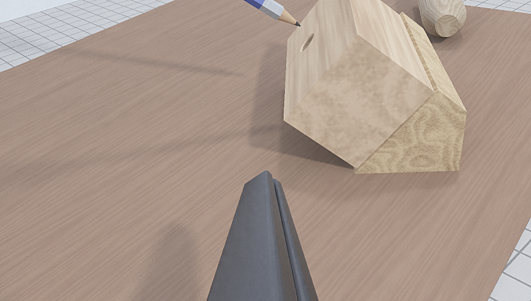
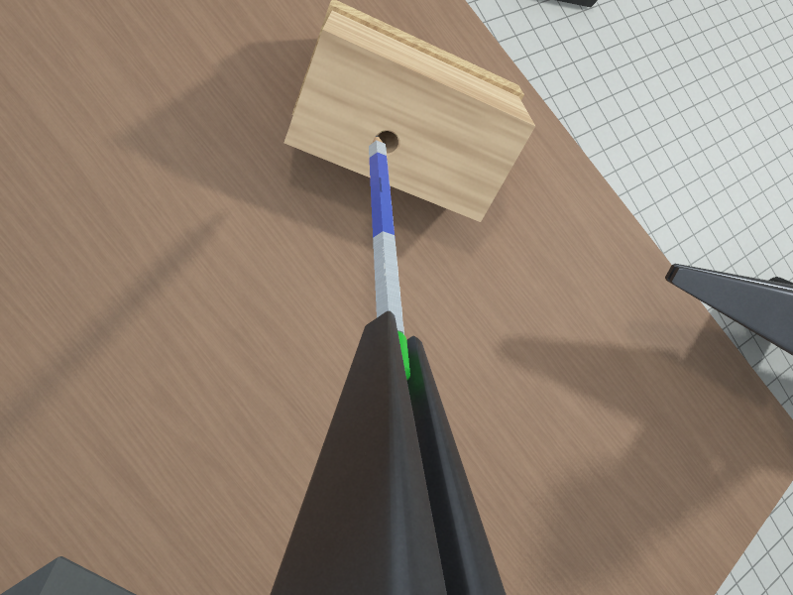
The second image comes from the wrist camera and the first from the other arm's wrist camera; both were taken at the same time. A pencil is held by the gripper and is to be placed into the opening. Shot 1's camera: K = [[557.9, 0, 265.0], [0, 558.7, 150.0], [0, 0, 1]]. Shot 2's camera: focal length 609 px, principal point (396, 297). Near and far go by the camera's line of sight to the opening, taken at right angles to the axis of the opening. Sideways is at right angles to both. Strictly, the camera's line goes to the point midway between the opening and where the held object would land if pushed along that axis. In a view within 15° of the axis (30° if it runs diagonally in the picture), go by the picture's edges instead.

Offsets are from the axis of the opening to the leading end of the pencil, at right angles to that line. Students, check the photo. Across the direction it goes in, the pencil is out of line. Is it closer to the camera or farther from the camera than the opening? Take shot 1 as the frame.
Farther

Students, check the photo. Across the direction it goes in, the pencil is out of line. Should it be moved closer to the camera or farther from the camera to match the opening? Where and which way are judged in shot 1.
Closer

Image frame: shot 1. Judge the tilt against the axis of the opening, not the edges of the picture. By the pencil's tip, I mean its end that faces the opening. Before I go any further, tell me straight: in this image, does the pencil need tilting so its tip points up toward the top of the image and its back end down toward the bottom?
No

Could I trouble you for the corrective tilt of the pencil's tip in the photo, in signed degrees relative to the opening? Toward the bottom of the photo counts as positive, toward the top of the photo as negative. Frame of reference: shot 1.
+4.1°

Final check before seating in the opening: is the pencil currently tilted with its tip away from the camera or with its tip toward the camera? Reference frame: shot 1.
It is tilted with its tip 3.7° away from the camera.

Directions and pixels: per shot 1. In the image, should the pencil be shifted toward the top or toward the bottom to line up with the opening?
Toward the bottom

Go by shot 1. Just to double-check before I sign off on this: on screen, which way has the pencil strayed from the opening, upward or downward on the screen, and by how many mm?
Upward, 4.9 mm

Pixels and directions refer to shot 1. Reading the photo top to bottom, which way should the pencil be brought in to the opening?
Toward the bottom
